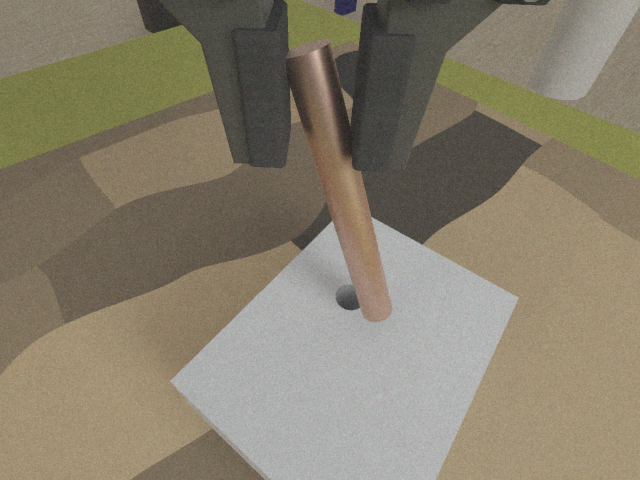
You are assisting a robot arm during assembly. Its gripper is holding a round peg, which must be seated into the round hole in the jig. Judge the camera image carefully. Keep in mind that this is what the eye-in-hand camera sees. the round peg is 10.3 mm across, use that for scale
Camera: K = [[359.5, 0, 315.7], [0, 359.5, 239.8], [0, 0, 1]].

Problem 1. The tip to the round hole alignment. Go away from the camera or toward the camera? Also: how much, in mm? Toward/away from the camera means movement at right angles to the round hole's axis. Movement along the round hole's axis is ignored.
5.3 mm away
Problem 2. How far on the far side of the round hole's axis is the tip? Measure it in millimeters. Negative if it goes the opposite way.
-5.3
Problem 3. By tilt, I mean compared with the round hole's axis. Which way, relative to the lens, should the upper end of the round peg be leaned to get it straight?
Toward the lens
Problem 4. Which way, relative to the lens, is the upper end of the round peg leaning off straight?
Away from the lens
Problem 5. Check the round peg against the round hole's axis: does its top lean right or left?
left
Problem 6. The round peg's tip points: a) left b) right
b
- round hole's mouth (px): [350, 297]
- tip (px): [376, 309]
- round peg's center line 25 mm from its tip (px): [361, 255]
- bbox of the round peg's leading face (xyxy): [361, 297, 392, 322]
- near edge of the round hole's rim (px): [346, 309]
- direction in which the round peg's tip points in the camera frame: [0.28, 0.75, 0.60]
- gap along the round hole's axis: 6.0 mm
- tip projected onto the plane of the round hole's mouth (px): [373, 318]
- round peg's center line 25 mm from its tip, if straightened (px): [391, 266]
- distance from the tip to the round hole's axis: 11.3 mm
